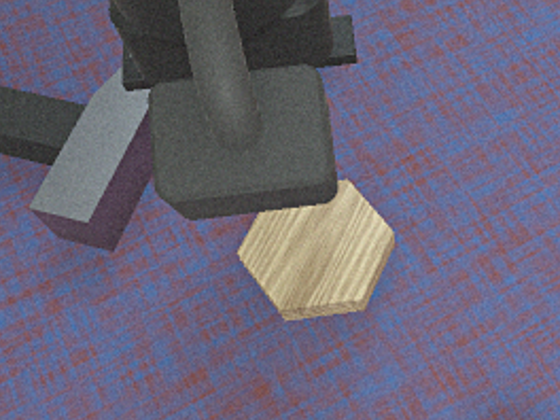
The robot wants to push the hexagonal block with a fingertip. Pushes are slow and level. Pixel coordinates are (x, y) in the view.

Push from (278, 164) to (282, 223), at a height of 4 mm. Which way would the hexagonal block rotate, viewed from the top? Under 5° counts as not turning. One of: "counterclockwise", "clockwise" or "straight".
counterclockwise
